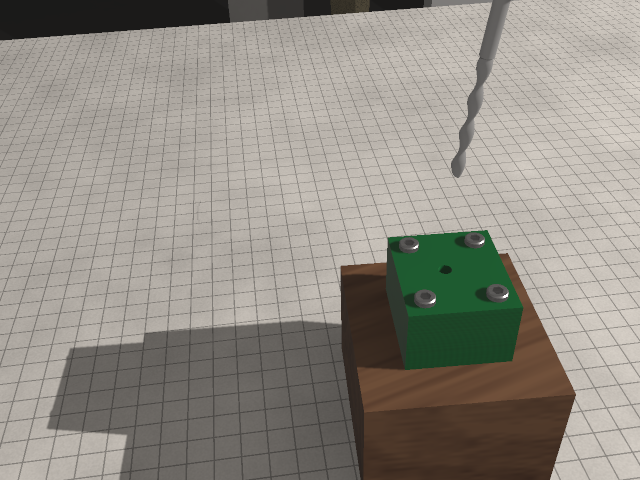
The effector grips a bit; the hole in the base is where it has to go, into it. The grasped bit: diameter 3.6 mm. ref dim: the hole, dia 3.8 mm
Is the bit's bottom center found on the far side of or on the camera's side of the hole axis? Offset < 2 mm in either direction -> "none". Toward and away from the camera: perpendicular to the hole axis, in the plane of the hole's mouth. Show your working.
Bottom at (455, 173), hole at (445, 269)
Gap along the axis ≈ 32.0 mm
Pushed straight in, it lands at (445, 269)
Its miss has a component of 0.1 px away from the camera
Scale that way ≈ 2.24 px/mm
Offset = 0.1 / 2.24 = 0.0 mm
Final answer: none
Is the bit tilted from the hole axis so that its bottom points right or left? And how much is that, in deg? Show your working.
Bottom at (455, 173)
30 mm back along its center line: (484, 66)
If it were straight, that would be at (467, 62)
The difference has a component of 17.0 px right
At about 4.48 px/mm, that's 17.0 / 4.48 = 3.8 mm
Its back end leans asin(3.8 / 30) = 7° that way, so its bottom points left
Final answer: 7 degrees left
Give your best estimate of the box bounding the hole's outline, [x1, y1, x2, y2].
[438, 265, 452, 273]
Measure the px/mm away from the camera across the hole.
2.2
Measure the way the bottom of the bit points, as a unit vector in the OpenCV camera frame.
[-0.08, 0.75, 0.66]
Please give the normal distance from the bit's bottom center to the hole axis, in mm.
0.1
